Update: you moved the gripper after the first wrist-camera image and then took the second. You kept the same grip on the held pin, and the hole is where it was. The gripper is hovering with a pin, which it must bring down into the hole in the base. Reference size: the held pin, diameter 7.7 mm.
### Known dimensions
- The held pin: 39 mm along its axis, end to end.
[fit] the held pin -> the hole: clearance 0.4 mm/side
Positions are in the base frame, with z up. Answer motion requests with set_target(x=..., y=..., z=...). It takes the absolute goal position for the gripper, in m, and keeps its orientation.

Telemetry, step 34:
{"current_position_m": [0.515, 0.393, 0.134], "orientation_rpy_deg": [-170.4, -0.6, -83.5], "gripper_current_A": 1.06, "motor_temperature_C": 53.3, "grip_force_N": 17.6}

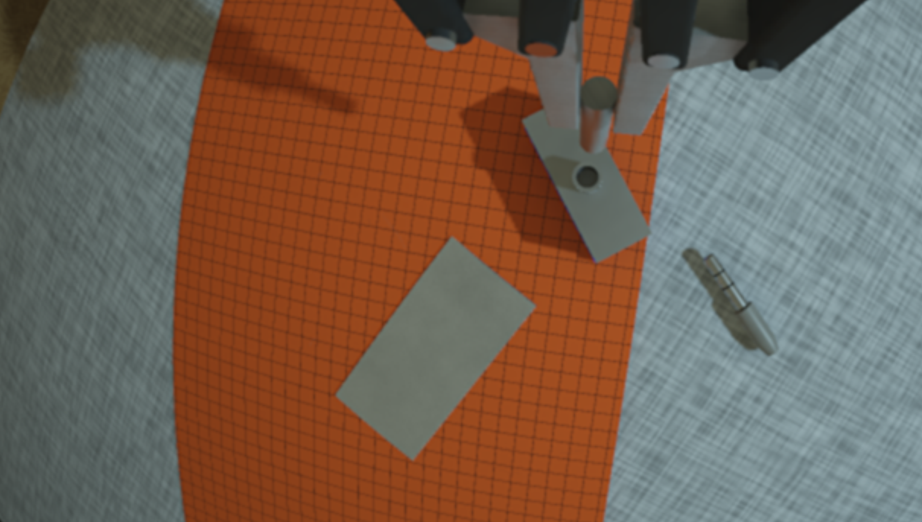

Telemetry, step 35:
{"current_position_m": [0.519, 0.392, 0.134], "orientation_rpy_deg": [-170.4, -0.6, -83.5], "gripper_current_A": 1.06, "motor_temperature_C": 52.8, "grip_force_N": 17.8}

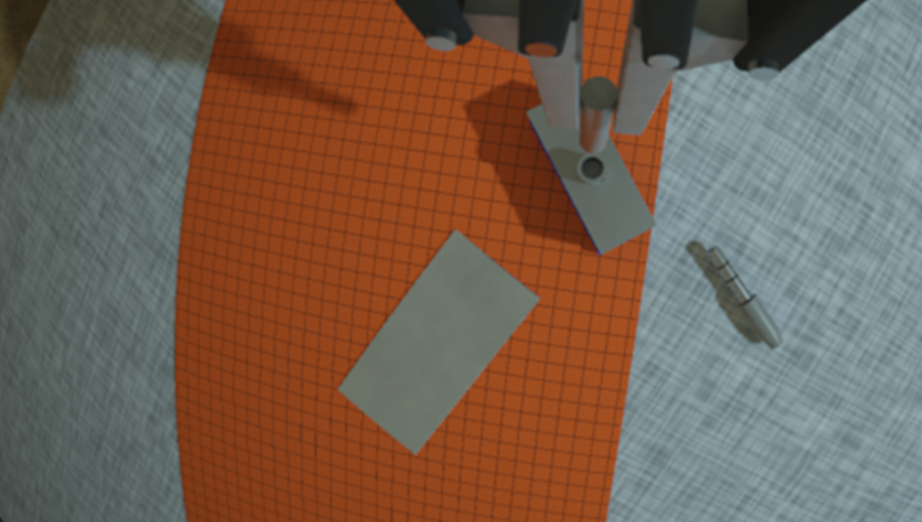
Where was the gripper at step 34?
[0.515, 0.393, 0.134]
